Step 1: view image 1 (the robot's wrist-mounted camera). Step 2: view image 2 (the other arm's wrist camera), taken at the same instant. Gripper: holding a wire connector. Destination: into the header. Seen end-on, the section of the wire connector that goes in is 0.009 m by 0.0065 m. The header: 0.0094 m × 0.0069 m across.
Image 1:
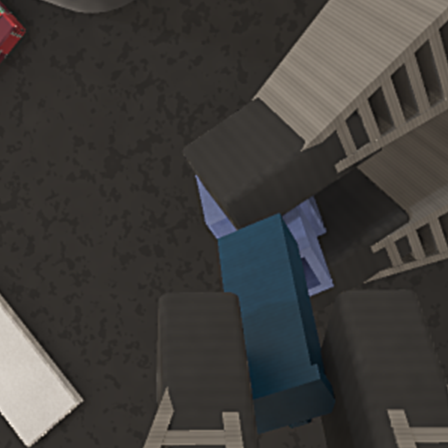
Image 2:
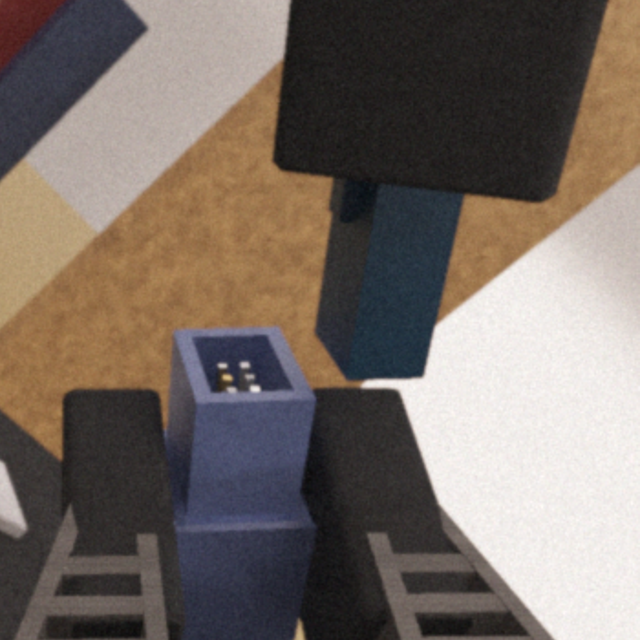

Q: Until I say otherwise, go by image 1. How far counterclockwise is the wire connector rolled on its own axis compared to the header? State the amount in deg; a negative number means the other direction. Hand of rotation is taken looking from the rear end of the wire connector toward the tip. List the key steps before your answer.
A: Across its tip, its midline runs from (227, 251) to (288, 226)
Matched to the header, that would run from (227, 251) to (288, 226)
So it's rolled about 0°
Final answer: 0
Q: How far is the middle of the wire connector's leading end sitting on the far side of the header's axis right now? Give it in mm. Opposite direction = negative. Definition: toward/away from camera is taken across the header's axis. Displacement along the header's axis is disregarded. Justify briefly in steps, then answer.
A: Image 1: tip at (257, 239), header at (282, 283)
Image 2: tip at (366, 357), header at (240, 362)
Let g be the gap along the axis, d the offset away from image 1's camera, and s the offset to the right in image 1
s ≈ -1.8 mm
In image 1 it looks -6.8 mm out along the axis: 0.74 g + 0.67 d + 0.01 s = -6.8
In image 2 it looks 10.5 mm across the axis (right is positive): -1.0 d + 0.05 s = 10.5
Solving: g = 0.4 mm, d = -10.6 mm
Final answer: -10.6
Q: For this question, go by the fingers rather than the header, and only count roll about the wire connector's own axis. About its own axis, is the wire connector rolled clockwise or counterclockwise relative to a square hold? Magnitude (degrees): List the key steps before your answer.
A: Across its tip, its midline runs from (227, 251) to (288, 226)
Square in the fingers, that would run from (224, 239) to (290, 239)
So it's rolled about 30° counterclockwise
Final answer: counterclockwise, 30 deg
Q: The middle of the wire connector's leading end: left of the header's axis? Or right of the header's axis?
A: left
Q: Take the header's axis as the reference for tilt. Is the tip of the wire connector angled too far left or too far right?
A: Too far right
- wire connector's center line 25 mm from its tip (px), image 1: (283, 390)
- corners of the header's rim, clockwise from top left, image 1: (244, 283), (304, 256), (321, 284), (262, 309)
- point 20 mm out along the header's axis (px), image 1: (314, 394)
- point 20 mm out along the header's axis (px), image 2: (267, 130)
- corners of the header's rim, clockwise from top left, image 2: (191, 337), (266, 334), (294, 390), (210, 393)
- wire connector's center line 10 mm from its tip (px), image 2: (386, 246)
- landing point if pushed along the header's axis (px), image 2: (365, 361)
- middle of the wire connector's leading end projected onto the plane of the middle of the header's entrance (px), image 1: (256, 237)
